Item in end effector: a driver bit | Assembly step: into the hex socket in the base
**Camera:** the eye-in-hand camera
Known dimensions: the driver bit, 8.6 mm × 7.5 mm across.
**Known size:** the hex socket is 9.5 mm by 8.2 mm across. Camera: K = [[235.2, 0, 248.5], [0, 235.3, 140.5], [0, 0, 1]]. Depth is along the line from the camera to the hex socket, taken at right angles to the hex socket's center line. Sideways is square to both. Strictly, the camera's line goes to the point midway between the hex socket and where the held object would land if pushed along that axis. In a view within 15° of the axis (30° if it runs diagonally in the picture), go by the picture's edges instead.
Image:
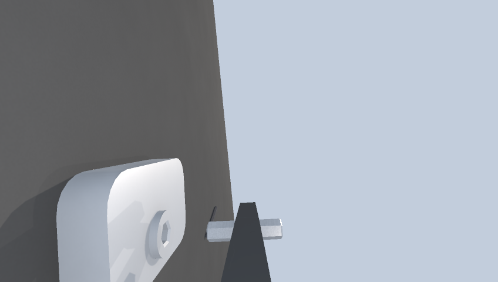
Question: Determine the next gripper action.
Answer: Twist the driver bit 21 degrees clockwise, as seen from its back end. Then push it straight in.

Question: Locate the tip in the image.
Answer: (208,231)

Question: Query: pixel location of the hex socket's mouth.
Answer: (166,233)

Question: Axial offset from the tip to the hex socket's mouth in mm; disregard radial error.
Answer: 19 mm

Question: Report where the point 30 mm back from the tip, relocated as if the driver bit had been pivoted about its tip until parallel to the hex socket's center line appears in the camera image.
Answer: (276,228)

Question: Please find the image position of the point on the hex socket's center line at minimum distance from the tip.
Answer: (208,231)

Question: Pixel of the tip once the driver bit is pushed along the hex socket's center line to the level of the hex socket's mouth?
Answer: (166,233)
